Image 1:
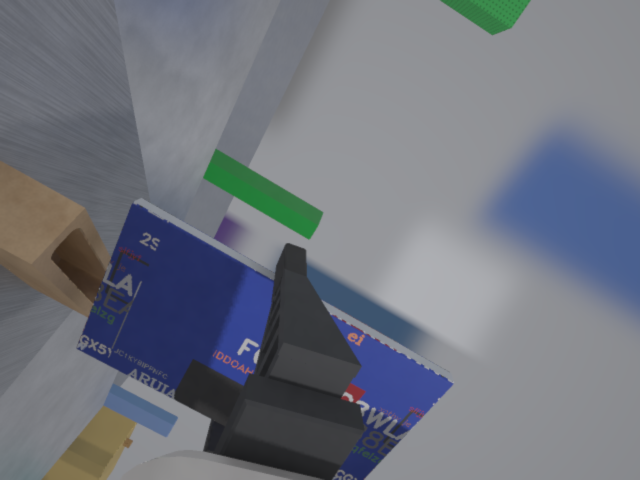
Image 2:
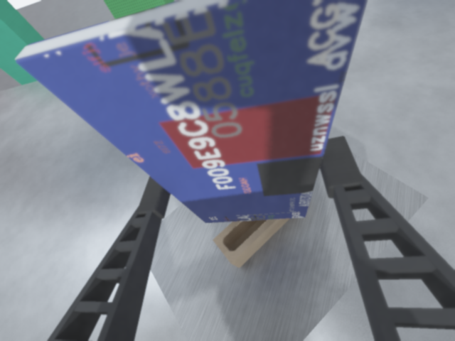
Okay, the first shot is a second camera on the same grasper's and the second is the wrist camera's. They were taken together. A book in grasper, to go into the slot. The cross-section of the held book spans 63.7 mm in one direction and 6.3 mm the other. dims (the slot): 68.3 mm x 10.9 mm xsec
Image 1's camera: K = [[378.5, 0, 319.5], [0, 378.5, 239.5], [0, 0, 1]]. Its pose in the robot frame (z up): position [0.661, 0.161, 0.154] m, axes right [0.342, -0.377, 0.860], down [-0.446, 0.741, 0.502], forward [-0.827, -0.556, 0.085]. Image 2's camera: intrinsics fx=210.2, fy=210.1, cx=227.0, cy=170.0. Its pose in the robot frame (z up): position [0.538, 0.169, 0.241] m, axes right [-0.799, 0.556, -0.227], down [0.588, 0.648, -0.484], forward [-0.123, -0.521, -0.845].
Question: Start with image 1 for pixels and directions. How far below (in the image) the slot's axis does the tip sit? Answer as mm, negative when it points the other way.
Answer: -2.0
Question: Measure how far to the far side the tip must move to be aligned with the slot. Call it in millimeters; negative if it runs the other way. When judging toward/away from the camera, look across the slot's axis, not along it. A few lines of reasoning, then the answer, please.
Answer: Image 1: tip at [106, 278], slot at [91, 277]
Image 2: tip at [252, 215], slot at [264, 210]
Let g be the gap along the axis, d the offset away from image 1's camera, and s the offset downward in image 1
s ≈ -2.0 mm
In image 1 it looks 4.1 mm out along the axis: 0.94 g + 0.33 d = 4.1
In image 2 it looks -7.9 mm across the axis (right is positive): 0.76 d + 0.65 s = -7.9
Solving: g = 7.4 mm, d = -8.7 mm
Answer: 8.7
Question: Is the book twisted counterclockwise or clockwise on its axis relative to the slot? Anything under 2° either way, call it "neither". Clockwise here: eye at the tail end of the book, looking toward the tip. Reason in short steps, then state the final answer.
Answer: Across its tip, its midline runs from [81, 344] to [137, 199]
Matched to the slot, that would run from [121, 301] to [84, 243]
So it's rolled about 40° clockwise
Answer: clockwise
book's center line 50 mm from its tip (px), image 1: [237, 349]
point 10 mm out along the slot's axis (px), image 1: [116, 290]
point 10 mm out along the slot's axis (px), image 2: [263, 205]
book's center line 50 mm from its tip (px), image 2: [237, 181]
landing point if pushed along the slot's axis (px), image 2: [254, 219]
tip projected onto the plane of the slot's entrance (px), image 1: [86, 267]
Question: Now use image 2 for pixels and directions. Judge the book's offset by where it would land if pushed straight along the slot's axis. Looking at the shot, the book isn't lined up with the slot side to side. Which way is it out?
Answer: Left
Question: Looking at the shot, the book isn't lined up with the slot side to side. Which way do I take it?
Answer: Right
